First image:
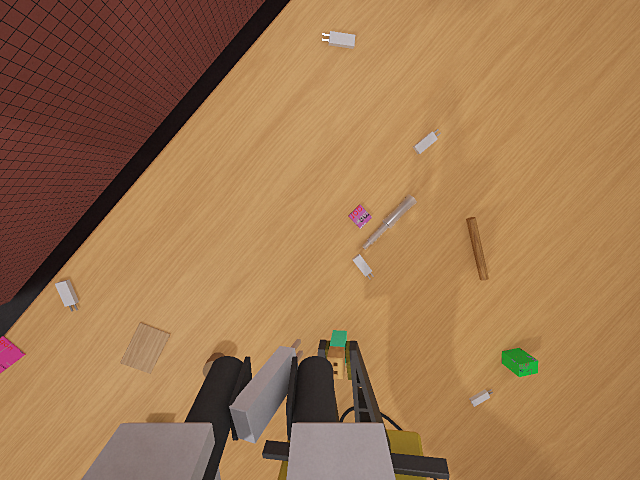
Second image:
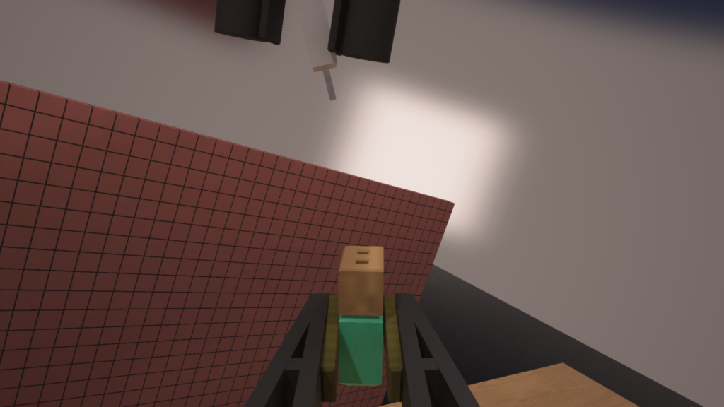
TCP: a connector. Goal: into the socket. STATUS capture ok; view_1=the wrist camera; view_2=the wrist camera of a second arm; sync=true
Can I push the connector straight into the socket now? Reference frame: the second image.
No. Swing the connector's tail end 14 deg to the right, pivoting on its tip. Twist it 6 deg clockwise, as seen from its tail end. Shift the connector 6.2 mm to the right and 35.5 mm toward the viewer. Then push it straight in.

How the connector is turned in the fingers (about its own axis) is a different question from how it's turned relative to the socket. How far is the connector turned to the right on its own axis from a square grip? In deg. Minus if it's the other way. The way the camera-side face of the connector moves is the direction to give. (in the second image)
9
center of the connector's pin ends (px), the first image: (300, 346)
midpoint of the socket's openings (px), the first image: (335, 368)
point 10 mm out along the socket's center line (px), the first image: (332, 384)
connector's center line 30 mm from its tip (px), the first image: (253, 409)
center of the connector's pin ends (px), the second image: (333, 100)
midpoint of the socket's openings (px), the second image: (362, 256)
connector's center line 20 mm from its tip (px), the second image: (312, 16)
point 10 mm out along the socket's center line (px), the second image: (362, 204)
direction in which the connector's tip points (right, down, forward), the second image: [0.23, 0.95, 0.21]
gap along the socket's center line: 28.1 mm
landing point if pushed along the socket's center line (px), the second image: (334, 210)
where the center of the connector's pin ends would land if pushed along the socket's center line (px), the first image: (314, 307)

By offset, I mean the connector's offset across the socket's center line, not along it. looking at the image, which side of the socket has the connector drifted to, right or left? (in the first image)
left
